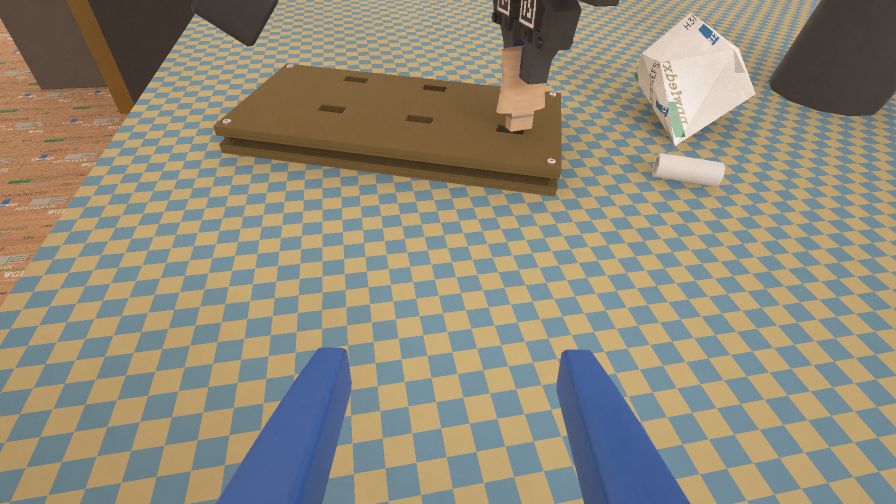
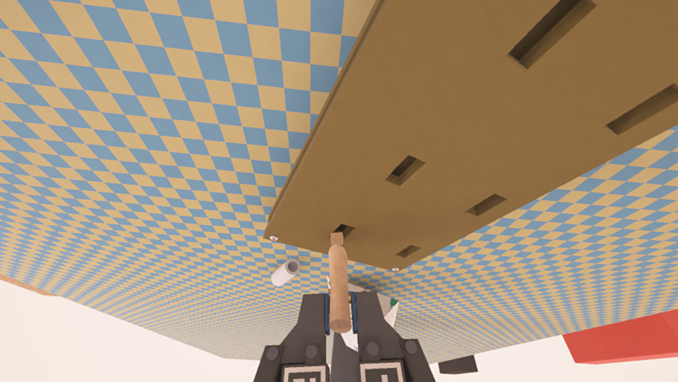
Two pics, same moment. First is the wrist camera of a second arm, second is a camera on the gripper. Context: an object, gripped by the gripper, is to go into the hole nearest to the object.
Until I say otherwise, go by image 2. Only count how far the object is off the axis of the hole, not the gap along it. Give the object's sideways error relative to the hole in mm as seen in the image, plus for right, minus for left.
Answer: -2 mm

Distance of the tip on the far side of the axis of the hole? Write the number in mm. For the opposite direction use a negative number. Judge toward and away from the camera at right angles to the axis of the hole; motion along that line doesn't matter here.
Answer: 4

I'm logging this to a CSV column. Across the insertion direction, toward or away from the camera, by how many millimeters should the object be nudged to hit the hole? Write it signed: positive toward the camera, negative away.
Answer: 4

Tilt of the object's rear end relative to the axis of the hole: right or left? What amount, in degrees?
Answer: Right, 5°

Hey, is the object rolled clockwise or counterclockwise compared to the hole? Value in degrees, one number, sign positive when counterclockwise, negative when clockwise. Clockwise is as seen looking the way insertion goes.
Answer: 31

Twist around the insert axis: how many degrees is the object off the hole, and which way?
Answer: 31°, counterclockwise

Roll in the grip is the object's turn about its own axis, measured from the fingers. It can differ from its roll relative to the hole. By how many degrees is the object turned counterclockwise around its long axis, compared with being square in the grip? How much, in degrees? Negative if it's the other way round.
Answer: 3

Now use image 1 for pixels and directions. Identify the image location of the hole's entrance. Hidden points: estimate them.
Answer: (510, 129)

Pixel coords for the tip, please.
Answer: (518, 128)

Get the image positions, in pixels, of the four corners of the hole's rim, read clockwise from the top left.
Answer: (497, 124), (524, 127), (523, 134), (496, 131)

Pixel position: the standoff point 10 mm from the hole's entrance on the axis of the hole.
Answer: (512, 113)

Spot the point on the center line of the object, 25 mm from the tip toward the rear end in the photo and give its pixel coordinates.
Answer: (523, 84)

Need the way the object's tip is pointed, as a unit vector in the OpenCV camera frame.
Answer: [-0.02, 0.79, 0.62]

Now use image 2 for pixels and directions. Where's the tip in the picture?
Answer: (337, 238)

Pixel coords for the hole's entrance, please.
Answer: (341, 232)

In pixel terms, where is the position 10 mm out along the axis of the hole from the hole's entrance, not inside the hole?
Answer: (341, 249)

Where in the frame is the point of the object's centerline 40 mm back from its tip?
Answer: (340, 318)

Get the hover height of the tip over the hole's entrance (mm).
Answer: 2 mm

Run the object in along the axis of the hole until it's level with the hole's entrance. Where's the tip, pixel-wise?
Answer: (337, 236)

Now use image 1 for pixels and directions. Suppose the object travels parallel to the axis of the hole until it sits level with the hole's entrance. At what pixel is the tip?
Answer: (518, 130)

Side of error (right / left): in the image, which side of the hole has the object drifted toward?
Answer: Right
